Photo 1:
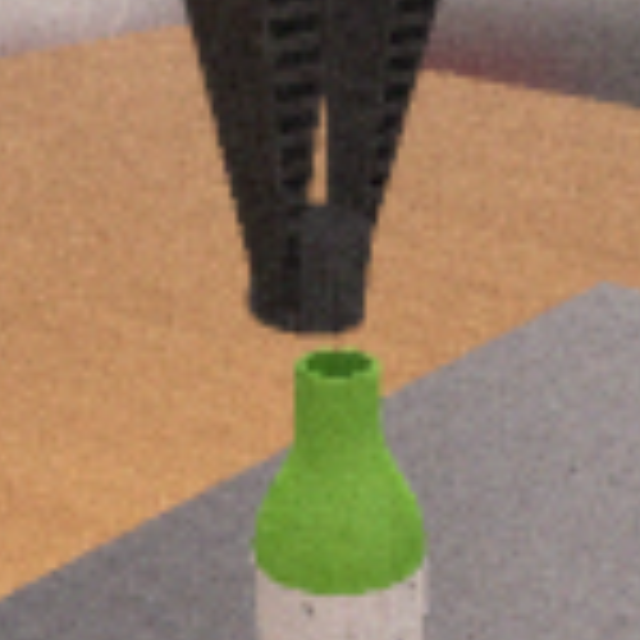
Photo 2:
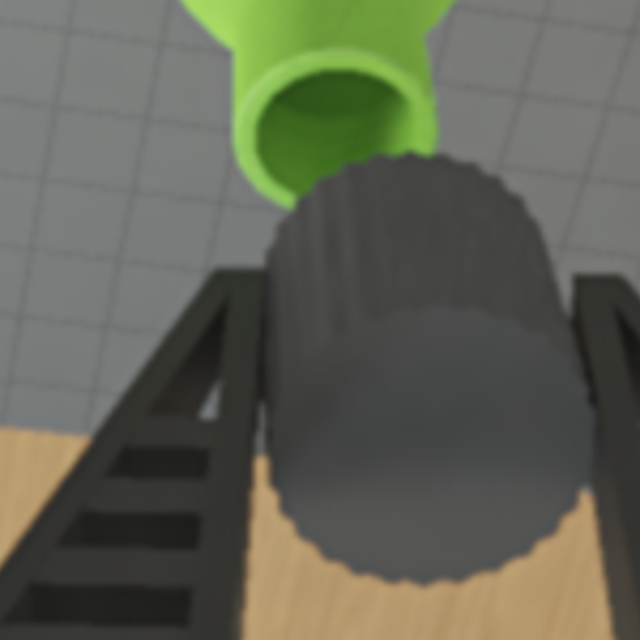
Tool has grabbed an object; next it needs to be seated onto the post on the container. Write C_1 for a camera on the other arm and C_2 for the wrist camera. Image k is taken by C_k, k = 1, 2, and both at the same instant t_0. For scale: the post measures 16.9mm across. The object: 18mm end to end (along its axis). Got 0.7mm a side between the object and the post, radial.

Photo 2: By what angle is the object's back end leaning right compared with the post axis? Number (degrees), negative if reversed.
1
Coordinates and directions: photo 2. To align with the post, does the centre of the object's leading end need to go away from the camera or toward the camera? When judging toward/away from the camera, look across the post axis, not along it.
toward
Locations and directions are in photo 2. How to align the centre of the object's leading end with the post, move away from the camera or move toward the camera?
toward
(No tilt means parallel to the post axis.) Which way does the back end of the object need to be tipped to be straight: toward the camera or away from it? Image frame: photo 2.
The back end needs to be tipped away from the camera.
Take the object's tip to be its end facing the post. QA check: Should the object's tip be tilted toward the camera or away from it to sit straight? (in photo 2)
The tip should be tilted 7° toward the camera.
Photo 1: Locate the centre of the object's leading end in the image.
(305, 311)
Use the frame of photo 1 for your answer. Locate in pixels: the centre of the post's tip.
(337, 363)
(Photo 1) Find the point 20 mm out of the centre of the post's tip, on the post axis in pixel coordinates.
(336, 266)
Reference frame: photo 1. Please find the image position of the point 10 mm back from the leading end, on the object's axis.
(310, 263)
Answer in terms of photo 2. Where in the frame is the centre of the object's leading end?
(406, 278)
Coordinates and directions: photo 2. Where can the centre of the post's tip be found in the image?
(337, 137)
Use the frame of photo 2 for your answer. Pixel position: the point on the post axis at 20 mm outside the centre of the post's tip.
(350, 318)
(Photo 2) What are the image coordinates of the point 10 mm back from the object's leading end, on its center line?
(419, 365)
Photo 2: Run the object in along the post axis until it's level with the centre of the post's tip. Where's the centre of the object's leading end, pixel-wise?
(393, 177)
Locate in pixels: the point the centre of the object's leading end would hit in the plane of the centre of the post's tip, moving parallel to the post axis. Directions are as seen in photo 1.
(306, 367)
